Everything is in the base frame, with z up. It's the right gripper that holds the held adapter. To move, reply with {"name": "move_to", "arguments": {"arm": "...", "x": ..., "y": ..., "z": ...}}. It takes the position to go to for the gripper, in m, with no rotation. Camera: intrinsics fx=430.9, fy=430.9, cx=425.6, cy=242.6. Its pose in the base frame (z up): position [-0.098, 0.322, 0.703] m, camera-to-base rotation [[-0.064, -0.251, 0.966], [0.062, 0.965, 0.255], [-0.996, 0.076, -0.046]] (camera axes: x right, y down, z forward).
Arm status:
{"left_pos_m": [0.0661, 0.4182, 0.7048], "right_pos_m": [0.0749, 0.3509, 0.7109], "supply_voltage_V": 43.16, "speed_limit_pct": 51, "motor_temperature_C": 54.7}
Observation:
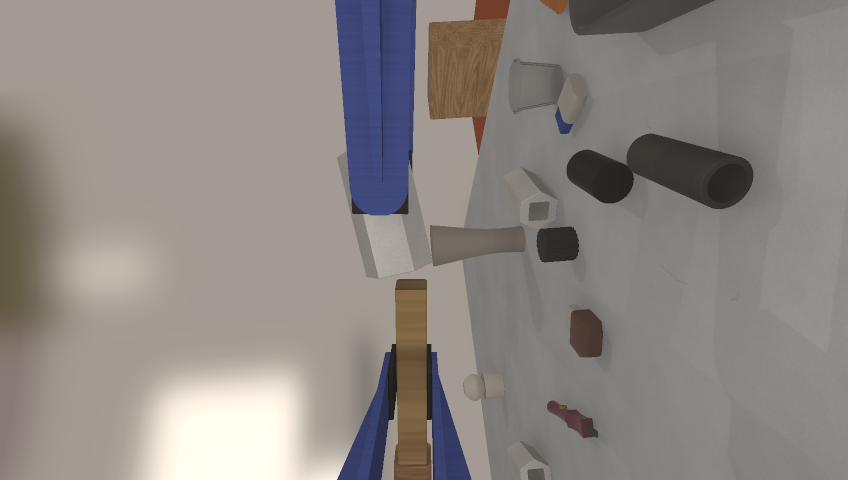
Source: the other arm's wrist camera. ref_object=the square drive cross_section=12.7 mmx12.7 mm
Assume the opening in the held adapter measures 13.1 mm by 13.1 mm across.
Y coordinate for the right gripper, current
0.3509 m
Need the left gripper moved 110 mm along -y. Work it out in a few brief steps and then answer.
Now at [0.0661, 0.4182, 0.7048]
Move by [0.0000, -0.1100, 0.0000]
x: 0.0661 + 0.0000 = 0.0661
y: 0.4182 - 0.1100 = 0.3082
z: 0.7048 + 0.0000 = 0.7048
Final answer: {"name": "move_to", "arguments": {"arm": "left", "x": 0.0661, "y": 0.3082, "z": 0.7048}}
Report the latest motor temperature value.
54.7 C
